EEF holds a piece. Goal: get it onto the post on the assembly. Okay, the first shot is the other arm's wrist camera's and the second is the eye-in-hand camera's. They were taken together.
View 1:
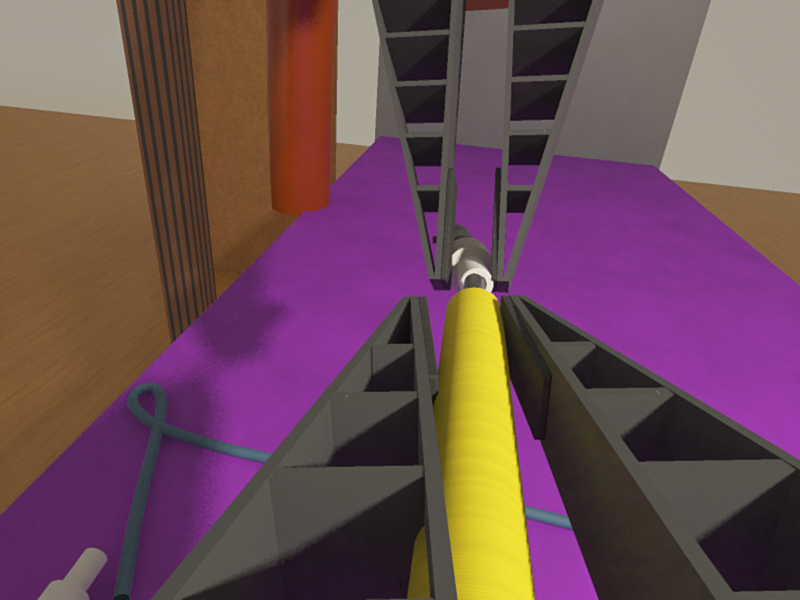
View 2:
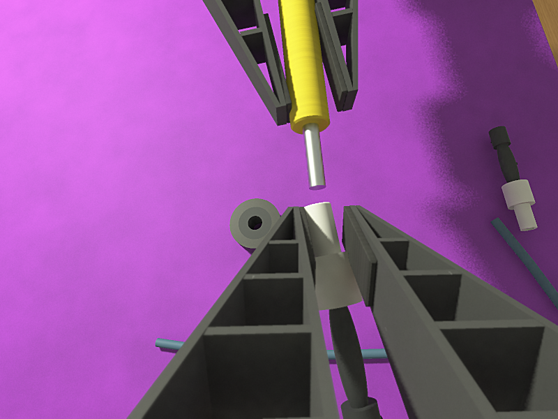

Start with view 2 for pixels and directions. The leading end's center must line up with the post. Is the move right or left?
right
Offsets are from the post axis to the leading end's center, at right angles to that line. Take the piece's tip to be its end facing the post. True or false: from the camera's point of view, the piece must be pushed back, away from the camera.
False
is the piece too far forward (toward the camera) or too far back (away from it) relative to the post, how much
too far back, 2 mm
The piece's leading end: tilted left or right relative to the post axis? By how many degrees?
6° left
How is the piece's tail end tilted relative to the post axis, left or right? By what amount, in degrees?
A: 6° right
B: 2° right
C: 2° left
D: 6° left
A
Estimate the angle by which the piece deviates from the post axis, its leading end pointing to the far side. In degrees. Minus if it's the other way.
-5
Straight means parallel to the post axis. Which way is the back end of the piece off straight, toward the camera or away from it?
Away from the camera, by 5°.
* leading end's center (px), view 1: (476, 284)
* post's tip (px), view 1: (474, 282)
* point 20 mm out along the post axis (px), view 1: (474, 261)
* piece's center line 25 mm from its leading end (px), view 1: (468, 264)
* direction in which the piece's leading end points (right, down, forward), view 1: [-0.01, 0.30, -0.95]
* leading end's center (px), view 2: (316, 205)
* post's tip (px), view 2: (317, 187)
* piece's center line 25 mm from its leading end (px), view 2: (332, 281)
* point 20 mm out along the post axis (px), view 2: (324, 248)
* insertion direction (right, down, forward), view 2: [-0.09, -0.97, 0.23]
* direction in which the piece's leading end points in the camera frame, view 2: [-0.19, -0.97, 0.15]
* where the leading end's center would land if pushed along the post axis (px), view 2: (314, 190)
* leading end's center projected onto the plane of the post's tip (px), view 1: (476, 291)
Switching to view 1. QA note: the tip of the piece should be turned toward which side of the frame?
Left
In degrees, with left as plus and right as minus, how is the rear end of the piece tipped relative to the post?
+6°
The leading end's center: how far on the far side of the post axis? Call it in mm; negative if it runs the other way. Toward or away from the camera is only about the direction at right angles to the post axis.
3
